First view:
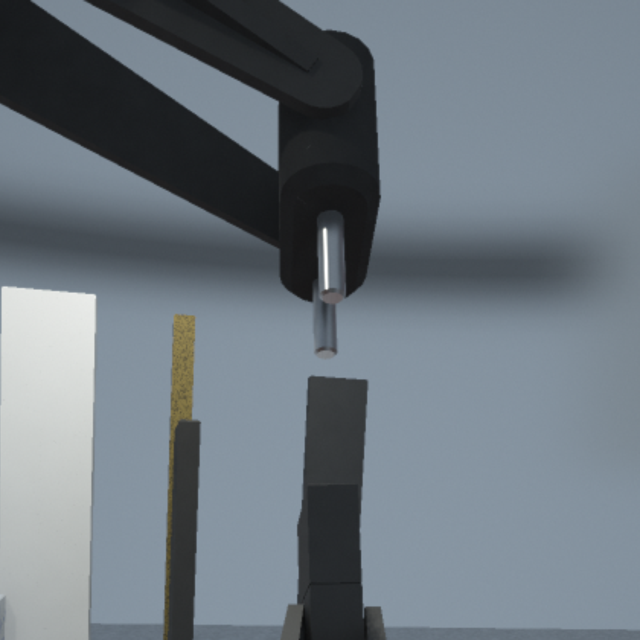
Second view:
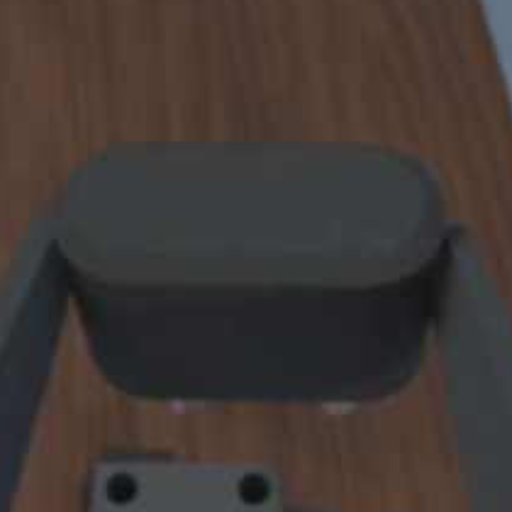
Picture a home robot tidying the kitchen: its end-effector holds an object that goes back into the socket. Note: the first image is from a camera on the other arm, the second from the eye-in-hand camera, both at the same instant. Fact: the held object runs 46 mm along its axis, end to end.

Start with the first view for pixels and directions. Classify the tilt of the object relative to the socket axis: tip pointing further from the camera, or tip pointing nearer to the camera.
Nearer
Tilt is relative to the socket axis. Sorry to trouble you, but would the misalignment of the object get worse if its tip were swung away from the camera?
No
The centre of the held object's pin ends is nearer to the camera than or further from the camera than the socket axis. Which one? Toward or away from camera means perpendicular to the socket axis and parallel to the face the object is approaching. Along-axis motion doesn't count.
Nearer
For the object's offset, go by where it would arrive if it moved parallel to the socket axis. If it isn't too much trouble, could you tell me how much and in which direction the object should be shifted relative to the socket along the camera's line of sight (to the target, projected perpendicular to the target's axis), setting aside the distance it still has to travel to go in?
10 mm away from the camera
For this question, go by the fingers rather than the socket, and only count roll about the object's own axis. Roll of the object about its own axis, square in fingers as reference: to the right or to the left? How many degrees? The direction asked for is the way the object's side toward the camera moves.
0°
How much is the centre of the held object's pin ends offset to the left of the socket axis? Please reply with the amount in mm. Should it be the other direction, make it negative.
-2
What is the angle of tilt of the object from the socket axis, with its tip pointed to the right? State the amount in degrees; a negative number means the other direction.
0
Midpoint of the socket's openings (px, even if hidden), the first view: (324, 504)
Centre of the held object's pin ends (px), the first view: (329, 328)
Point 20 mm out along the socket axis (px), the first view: (321, 400)
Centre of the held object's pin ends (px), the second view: (261, 399)
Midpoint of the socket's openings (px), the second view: (188, 488)
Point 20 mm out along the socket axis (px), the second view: (182, 433)
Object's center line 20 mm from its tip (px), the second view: (256, 324)
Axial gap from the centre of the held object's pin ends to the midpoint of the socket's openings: 29 mm
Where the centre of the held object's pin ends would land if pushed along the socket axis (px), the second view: (260, 483)
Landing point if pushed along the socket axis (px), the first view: (334, 488)
